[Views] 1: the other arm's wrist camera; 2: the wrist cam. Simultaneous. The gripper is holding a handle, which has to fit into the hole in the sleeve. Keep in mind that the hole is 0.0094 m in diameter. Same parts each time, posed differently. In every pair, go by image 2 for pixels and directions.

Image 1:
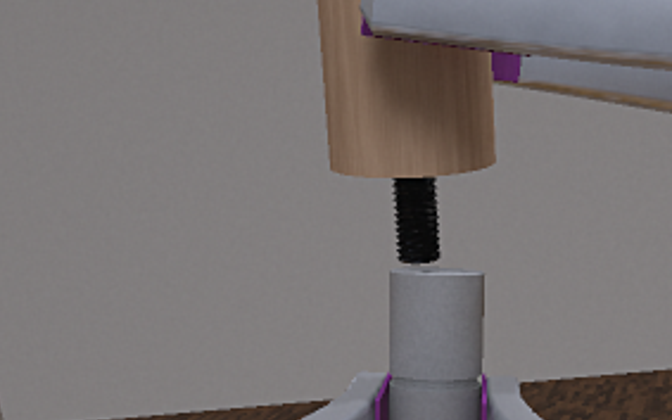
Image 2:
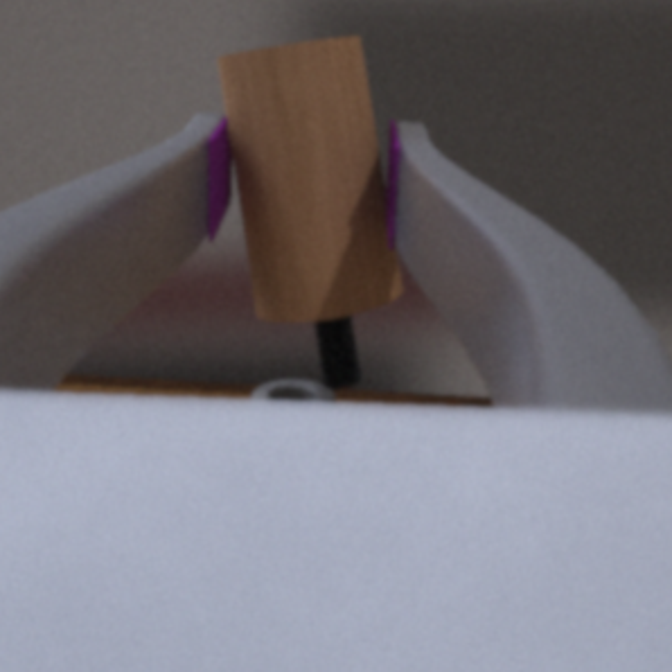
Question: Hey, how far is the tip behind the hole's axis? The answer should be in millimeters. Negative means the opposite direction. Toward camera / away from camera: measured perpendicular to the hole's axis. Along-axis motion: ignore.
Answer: 3
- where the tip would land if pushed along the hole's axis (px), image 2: (342, 389)

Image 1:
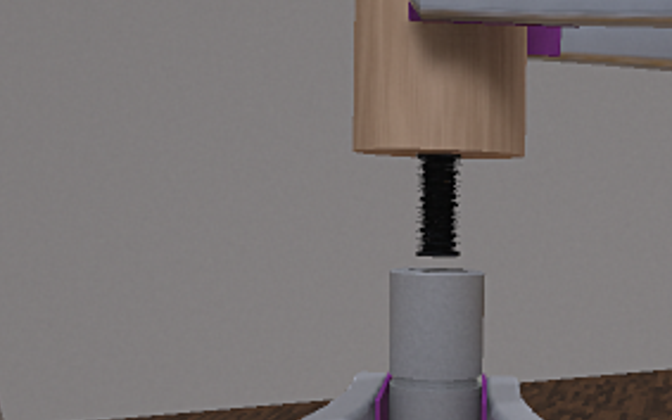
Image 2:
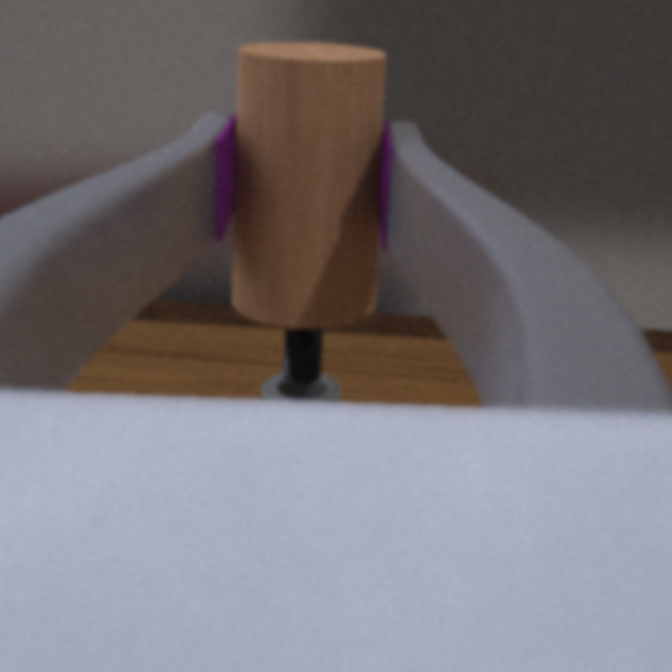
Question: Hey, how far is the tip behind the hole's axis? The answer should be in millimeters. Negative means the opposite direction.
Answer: 0
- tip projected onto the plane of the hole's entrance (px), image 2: (302, 387)

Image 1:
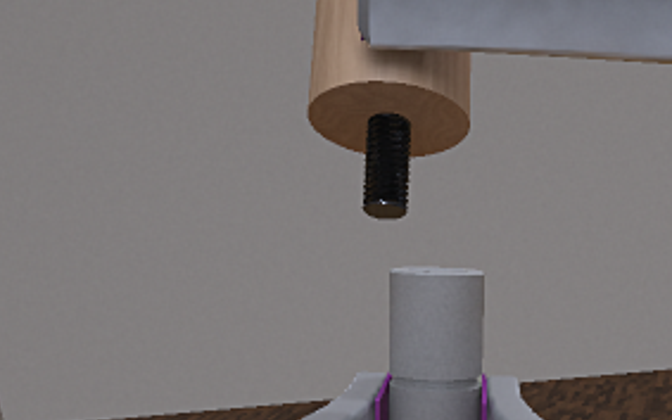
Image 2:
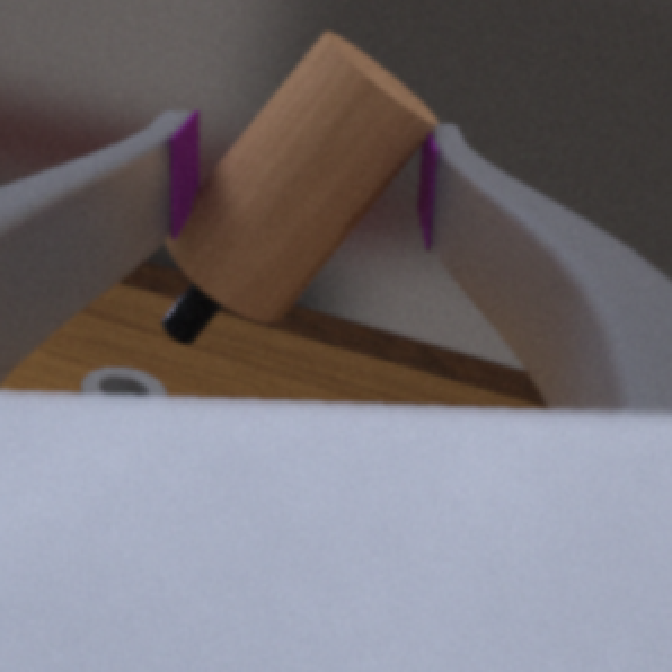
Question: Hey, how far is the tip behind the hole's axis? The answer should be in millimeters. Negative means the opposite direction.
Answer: 9
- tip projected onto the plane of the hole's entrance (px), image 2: (166, 373)

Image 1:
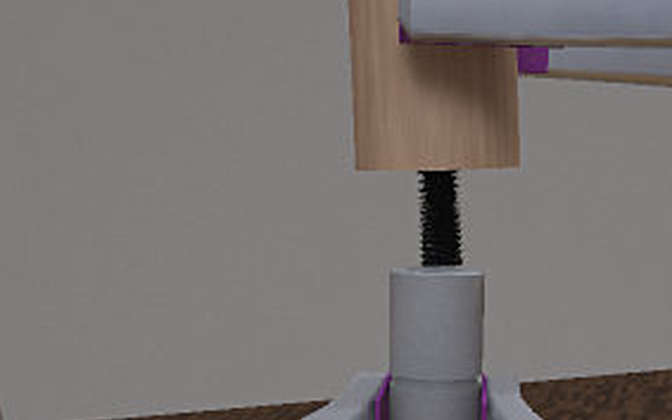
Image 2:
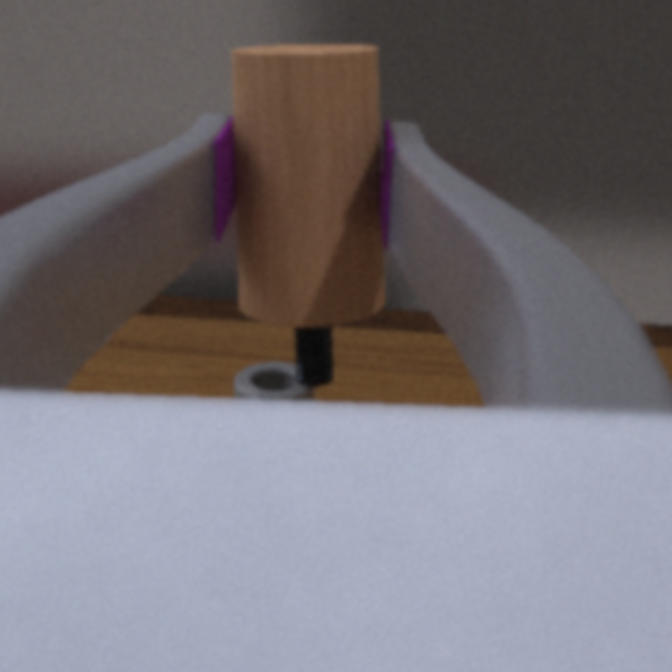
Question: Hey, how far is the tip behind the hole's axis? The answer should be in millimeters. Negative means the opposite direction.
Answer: -1
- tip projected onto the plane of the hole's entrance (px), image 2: (315, 382)

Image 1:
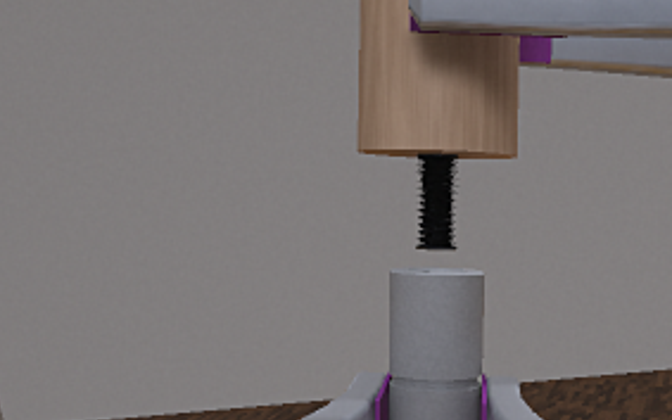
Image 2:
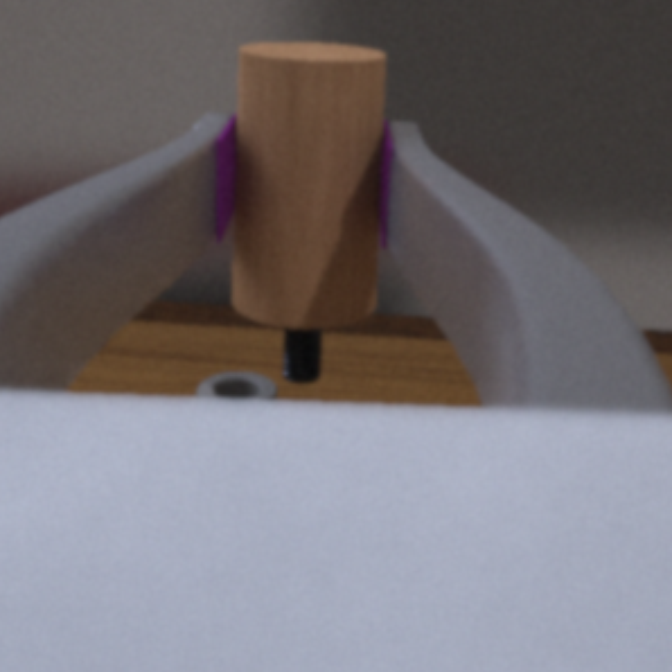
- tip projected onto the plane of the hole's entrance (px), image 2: (301, 389)

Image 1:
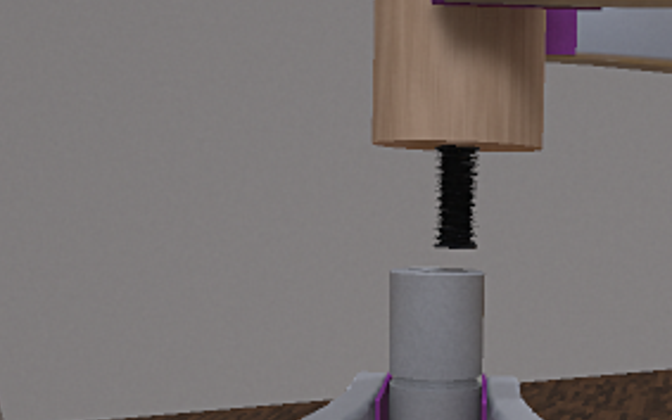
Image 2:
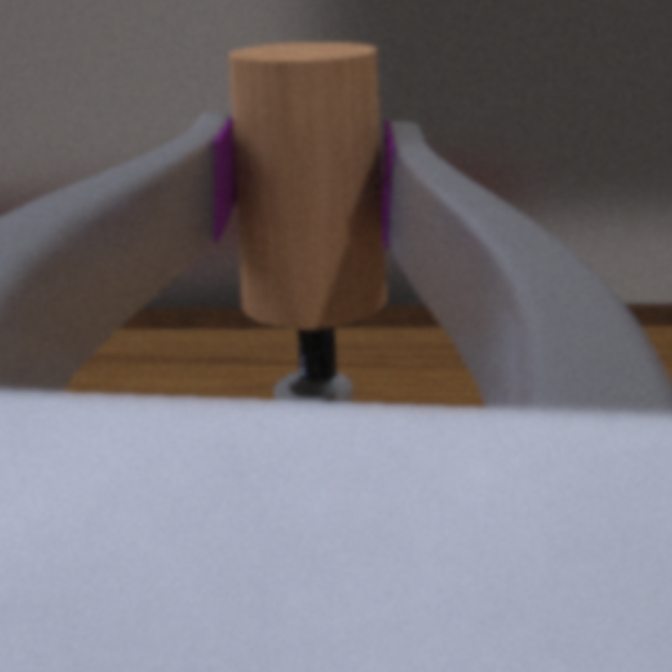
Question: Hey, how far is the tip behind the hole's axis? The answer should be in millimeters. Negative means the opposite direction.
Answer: -3
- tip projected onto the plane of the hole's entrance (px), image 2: (319, 392)
